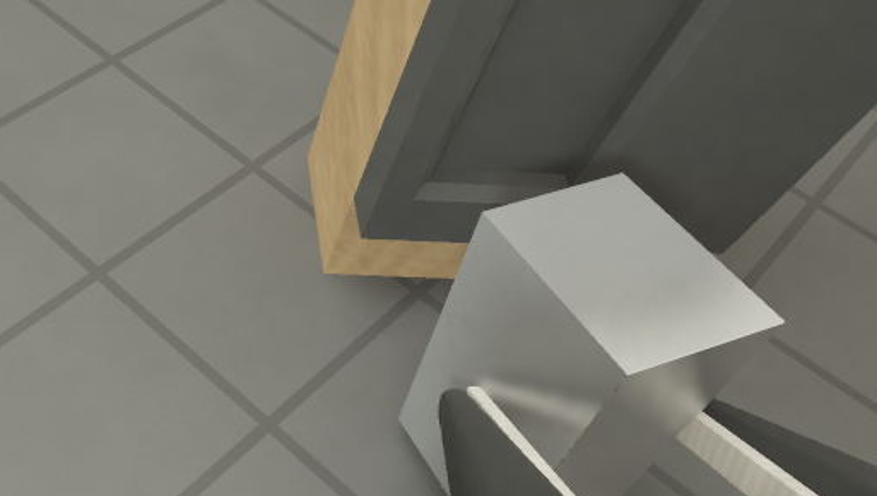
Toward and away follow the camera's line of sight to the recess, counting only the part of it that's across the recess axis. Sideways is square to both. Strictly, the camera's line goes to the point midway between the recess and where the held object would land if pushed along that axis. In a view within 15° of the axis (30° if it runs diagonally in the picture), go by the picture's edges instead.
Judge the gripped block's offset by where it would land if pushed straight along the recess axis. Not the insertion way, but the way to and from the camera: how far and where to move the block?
21.7 mm closer to the camera

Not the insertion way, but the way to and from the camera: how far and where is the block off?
21.7 mm too far from the camera

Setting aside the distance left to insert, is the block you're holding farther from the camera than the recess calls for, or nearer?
Farther

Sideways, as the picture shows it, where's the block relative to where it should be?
Too far left

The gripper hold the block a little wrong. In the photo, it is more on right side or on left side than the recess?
Left side

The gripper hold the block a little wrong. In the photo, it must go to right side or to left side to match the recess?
Right side

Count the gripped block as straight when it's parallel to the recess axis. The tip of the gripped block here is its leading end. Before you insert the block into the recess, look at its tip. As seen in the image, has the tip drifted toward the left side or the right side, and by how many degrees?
The left side, 19 degrees

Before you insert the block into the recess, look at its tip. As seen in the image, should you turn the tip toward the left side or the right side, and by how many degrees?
The right side, 19 degrees

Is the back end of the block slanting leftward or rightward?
It slants rightward.

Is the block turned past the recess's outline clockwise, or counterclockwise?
counterclockwise

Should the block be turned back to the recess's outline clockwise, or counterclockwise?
clockwise

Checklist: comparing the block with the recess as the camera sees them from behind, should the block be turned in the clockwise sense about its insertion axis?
Yes
